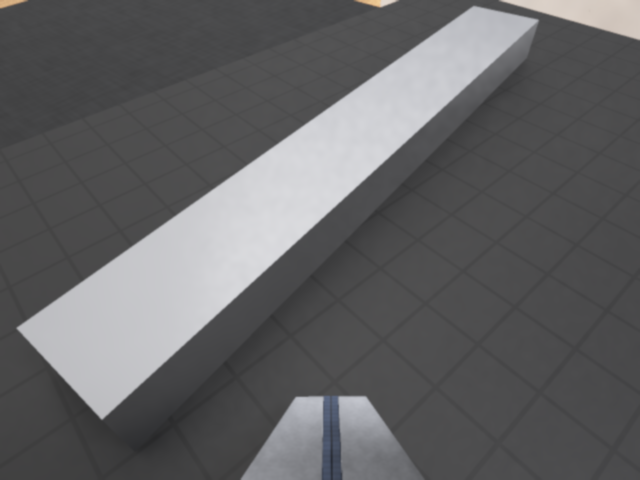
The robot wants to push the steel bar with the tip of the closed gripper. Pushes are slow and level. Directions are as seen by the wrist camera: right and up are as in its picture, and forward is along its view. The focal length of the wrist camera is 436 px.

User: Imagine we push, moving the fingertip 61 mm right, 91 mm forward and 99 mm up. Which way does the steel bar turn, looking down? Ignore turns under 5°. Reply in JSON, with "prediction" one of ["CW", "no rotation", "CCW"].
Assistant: {"prediction": "no rotation"}

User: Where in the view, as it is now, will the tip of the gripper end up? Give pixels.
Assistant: (460, 109)

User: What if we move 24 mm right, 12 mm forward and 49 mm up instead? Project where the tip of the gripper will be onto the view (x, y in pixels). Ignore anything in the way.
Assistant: (420, 204)
